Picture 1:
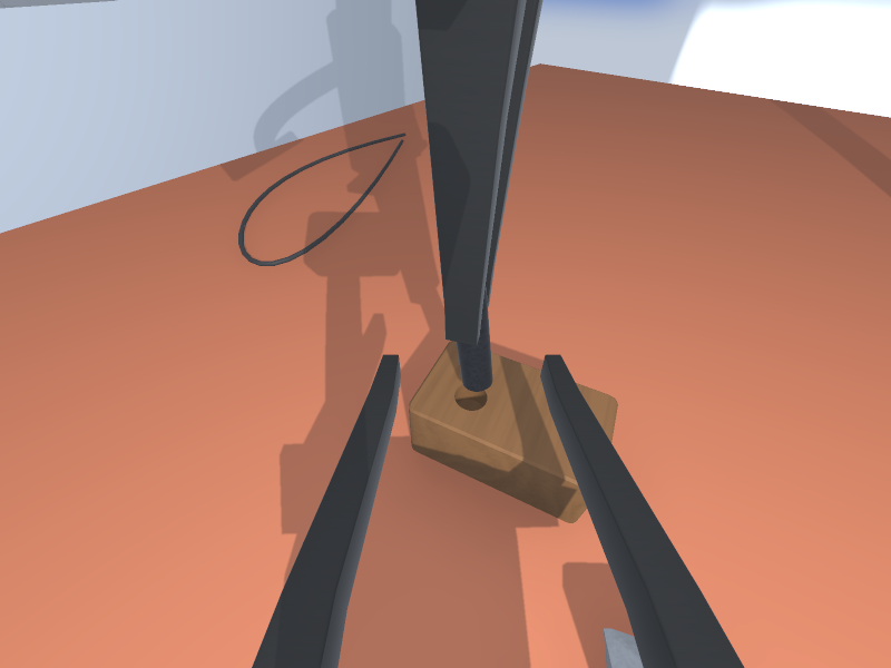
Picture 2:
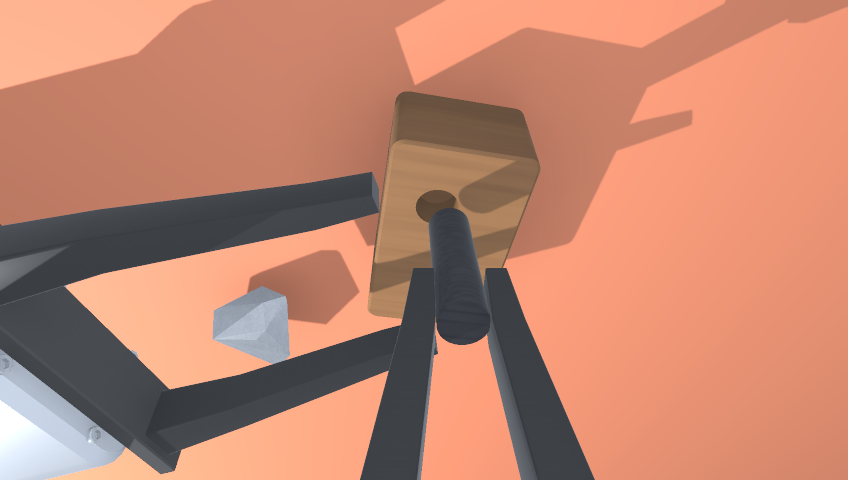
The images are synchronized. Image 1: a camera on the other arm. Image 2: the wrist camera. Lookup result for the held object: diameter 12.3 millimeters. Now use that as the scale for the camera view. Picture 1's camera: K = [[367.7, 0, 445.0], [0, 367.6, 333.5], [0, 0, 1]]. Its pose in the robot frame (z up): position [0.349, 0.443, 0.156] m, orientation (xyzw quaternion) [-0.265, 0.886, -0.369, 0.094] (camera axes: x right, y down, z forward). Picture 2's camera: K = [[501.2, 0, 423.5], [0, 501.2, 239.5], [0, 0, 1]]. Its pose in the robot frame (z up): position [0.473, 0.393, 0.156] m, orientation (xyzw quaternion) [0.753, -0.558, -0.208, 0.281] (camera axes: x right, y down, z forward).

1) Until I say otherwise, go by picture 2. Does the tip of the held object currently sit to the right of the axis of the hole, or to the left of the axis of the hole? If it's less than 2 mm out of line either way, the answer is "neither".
right
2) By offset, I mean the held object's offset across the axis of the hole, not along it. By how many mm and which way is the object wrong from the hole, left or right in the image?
3.3 mm right
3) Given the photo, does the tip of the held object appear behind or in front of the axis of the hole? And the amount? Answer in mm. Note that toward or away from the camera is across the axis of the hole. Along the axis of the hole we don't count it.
behind, 1.5 mm
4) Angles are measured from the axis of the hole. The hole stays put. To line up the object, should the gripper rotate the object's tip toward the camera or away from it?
Rotate the tip 10° toward the camera.
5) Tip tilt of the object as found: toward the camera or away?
As found, the tip is tilted 10° away from the camera.
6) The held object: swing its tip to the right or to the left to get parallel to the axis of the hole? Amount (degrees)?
right, 2°
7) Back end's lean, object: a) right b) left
a
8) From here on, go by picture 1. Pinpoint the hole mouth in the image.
[470, 396]
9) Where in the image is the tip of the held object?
[477, 379]
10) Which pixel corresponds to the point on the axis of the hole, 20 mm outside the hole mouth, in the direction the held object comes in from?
[475, 365]
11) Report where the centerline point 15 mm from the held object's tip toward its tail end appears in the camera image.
[474, 352]
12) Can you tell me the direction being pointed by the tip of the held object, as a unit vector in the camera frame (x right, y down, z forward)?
[0.13, 0.75, 0.65]
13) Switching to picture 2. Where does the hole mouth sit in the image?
[437, 207]
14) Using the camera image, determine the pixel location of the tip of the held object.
[448, 226]
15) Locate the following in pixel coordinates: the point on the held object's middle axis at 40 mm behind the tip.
[461, 310]
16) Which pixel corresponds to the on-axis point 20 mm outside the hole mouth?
[438, 250]
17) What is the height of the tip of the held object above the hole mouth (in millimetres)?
7.5 mm
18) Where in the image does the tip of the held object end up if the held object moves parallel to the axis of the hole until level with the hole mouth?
[448, 210]
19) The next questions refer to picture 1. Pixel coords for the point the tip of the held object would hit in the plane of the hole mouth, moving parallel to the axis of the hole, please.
[475, 391]
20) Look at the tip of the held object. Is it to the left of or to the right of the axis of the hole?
right
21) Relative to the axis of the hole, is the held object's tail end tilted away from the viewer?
yes
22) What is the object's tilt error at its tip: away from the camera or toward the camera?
The tip is off by 3° toward the camera.
